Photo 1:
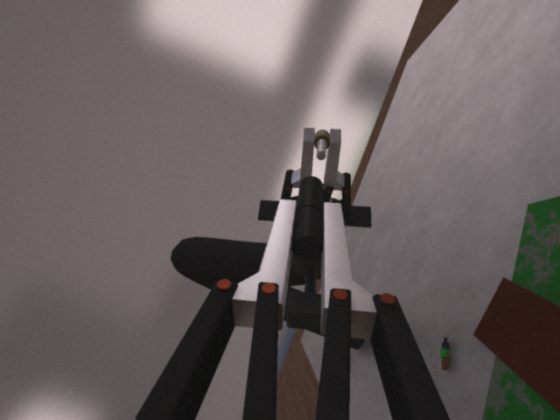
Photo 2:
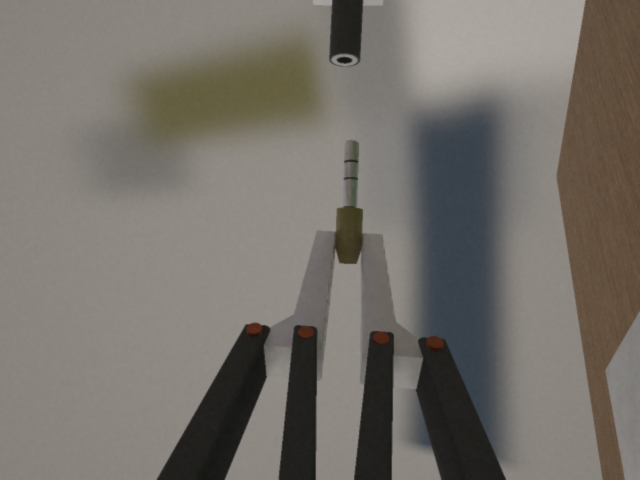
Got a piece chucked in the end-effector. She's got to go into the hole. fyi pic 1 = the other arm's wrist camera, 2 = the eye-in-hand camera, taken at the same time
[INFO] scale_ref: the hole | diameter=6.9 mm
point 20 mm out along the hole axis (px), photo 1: (312, 171)
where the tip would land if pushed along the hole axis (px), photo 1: (320, 179)
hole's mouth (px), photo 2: (344, 60)
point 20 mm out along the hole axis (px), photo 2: (342, 107)
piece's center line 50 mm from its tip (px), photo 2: (348, 255)
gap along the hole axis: 33.0 mm
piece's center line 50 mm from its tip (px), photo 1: (322, 135)
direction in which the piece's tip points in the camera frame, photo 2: [0.04, -1.00, 0.05]
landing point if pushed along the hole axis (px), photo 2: (355, 65)
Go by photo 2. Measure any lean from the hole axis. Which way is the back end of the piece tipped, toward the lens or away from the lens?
Toward the lens
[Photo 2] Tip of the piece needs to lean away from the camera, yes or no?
No
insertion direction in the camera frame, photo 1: [-0.11, 0.53, -0.84]
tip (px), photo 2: (351, 141)
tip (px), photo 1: (321, 156)
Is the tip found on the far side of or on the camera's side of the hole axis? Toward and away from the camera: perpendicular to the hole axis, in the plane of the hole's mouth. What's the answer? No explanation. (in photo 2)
far side
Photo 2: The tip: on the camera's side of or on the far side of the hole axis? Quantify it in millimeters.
far side, 4.8 mm
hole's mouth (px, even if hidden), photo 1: (311, 186)
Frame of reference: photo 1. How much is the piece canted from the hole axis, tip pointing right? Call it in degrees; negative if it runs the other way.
-1
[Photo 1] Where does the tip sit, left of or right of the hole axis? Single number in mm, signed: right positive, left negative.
5.0
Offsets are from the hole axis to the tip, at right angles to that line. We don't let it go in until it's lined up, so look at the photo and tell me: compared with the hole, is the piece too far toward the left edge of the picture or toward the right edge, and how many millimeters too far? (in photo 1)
Toward the right edge, 5.0 mm
